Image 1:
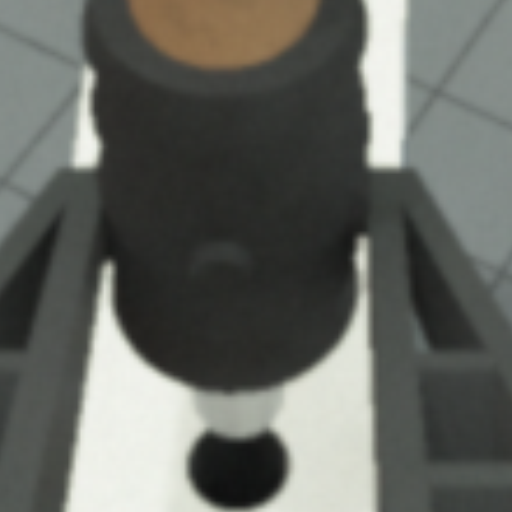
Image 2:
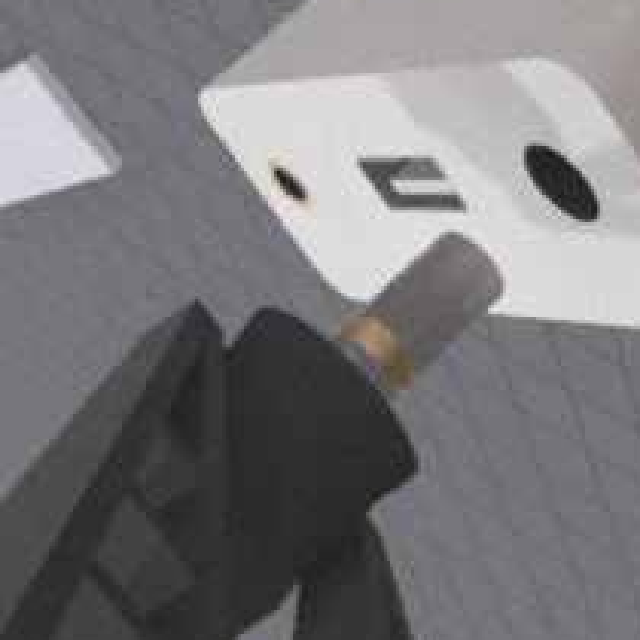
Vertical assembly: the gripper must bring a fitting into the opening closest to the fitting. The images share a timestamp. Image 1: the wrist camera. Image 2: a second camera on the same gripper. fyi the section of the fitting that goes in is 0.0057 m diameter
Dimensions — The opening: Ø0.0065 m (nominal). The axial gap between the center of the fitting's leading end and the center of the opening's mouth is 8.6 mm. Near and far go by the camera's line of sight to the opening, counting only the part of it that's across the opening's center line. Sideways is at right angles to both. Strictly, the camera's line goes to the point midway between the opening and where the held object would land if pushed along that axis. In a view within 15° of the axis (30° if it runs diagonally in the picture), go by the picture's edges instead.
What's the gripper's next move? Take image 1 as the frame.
It's lined up and straight, so guide it straight in.
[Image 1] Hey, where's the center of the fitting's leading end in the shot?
(238, 398)
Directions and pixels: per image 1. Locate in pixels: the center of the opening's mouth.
(238, 464)
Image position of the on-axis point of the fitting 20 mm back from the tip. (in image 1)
(232, 218)
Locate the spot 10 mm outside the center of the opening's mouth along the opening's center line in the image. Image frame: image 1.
(234, 386)
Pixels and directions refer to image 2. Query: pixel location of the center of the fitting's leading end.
(474, 262)
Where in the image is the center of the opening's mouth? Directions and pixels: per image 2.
(561, 183)
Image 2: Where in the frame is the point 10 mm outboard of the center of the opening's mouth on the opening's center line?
(461, 278)
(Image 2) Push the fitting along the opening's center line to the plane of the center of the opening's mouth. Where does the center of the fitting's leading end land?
(559, 181)
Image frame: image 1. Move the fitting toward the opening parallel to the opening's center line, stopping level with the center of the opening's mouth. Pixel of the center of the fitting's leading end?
(241, 464)
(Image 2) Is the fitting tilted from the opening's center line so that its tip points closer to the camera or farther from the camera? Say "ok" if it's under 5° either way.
ok
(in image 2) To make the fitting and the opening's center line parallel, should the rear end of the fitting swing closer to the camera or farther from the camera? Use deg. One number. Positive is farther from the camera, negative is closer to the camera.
-0.1
